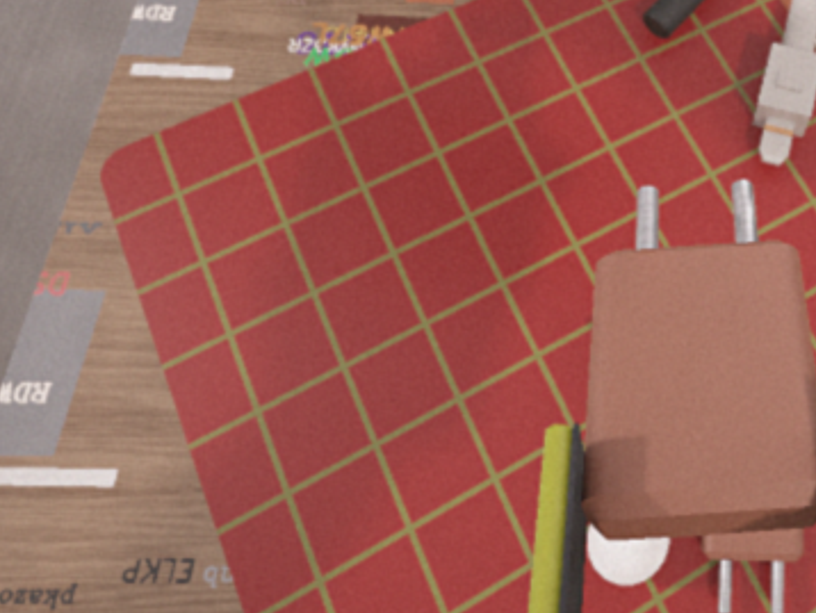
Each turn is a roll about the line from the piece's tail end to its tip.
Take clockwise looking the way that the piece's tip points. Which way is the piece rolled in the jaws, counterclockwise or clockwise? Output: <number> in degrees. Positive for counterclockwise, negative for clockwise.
5.0

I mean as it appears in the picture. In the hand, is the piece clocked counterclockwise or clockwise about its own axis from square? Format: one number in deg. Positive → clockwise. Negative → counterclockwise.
-5.0

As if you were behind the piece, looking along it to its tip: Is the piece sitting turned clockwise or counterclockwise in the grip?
counterclockwise
